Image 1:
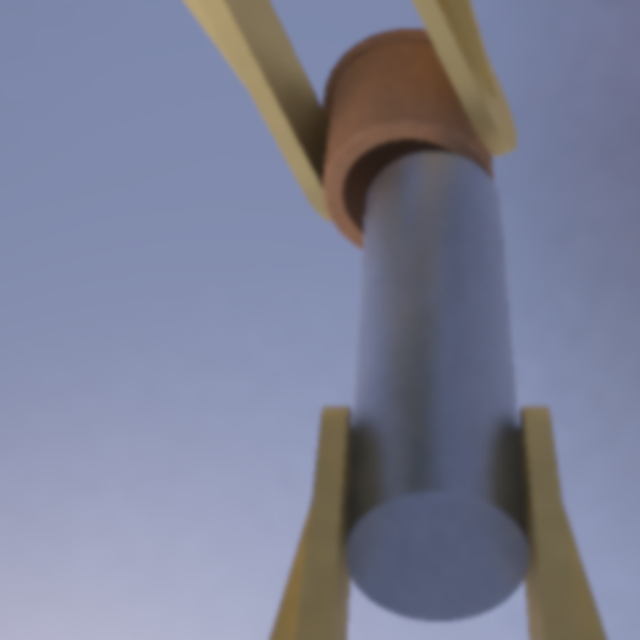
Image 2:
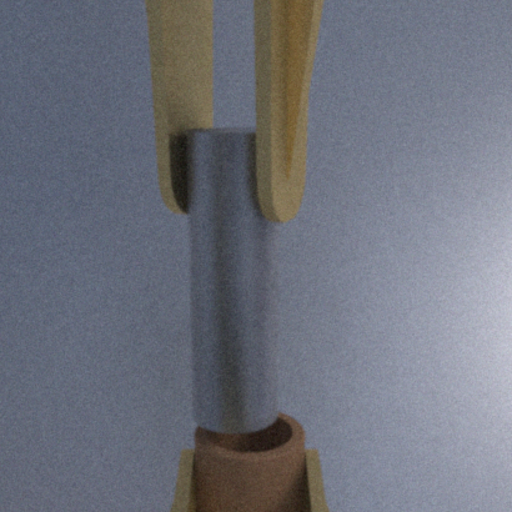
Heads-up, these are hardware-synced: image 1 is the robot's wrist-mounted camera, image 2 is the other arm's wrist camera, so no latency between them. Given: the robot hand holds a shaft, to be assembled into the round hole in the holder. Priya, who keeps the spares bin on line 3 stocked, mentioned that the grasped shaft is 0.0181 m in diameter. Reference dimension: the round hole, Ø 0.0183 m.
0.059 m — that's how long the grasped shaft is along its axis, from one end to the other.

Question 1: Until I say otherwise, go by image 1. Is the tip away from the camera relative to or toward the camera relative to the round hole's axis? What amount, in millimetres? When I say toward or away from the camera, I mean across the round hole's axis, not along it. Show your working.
Image 1: tip at (433, 208), round hole at (408, 194)
Image 2: tip at (235, 413), round hole at (249, 431)
Let g be the gap along the axis, d the offset away from image 1's camera, and s the offset to the right in image 1
s ≈ 3.3 mm
In image 1 it looks 1.7 mm out along the axis: 0.57 g + 0.82 d - 0.01 s = 1.7
In image 2 it looks 3.7 mm out along the axis: 0.89 g + 0.41 d + 0.2 s = 3.7
Solving: g = 3.6 mm, d = -0.4 mm
=> 0.4 mm toward
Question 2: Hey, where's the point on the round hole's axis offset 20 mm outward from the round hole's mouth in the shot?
(407, 286)
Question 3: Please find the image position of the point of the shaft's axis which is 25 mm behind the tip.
(434, 330)
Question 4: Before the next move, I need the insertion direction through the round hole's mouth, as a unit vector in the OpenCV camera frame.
[0.04, -0.47, 0.88]
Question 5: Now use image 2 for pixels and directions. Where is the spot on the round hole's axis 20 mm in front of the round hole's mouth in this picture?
(249, 342)
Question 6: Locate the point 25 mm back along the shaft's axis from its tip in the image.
(234, 300)
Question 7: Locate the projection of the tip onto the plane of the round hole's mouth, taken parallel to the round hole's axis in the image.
(235, 428)
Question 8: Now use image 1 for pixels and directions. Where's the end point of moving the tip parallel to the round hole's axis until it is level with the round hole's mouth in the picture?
(433, 193)
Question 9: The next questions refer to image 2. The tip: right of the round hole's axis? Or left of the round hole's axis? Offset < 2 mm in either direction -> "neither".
left
